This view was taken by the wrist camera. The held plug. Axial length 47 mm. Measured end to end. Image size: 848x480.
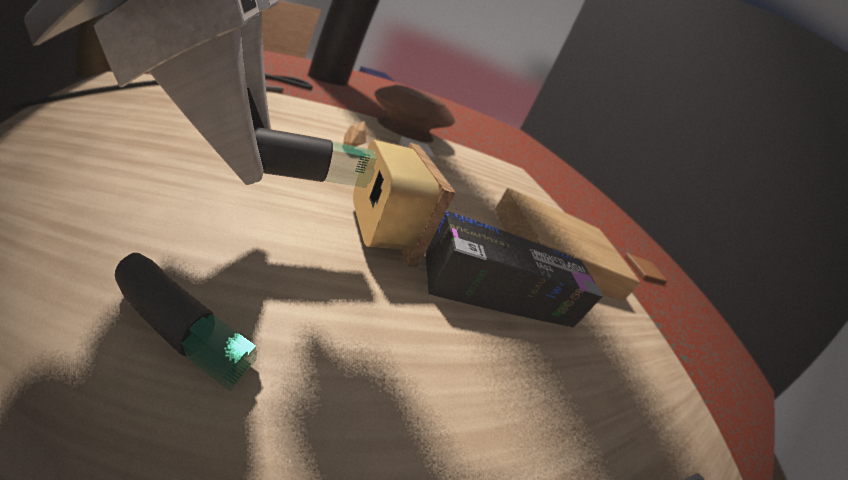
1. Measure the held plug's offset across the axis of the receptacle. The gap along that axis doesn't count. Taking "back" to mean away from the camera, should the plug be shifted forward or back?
back
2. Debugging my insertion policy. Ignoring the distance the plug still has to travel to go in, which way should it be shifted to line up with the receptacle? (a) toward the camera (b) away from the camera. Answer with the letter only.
b
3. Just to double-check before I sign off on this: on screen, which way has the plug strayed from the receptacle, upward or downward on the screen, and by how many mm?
Upward, 6.6 mm
